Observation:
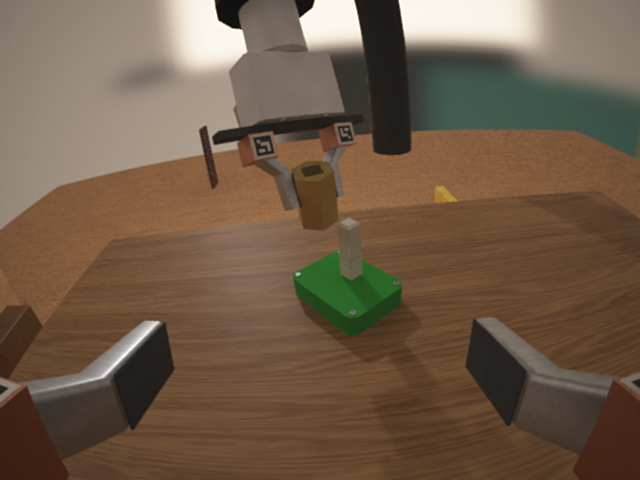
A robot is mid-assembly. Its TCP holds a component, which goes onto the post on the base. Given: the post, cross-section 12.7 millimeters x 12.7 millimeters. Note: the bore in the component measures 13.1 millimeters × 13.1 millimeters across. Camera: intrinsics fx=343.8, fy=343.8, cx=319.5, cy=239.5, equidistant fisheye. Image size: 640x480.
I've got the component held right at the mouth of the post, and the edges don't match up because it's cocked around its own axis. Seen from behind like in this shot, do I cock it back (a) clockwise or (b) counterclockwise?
b

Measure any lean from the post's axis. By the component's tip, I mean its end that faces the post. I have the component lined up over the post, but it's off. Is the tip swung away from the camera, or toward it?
Away from the camera.

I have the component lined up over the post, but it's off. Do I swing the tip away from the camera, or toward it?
Toward the camera.

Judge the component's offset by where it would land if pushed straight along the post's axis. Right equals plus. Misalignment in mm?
-21.0 mm

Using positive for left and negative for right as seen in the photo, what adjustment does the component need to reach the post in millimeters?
-21.0 mm

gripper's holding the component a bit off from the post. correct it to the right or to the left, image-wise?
to the right
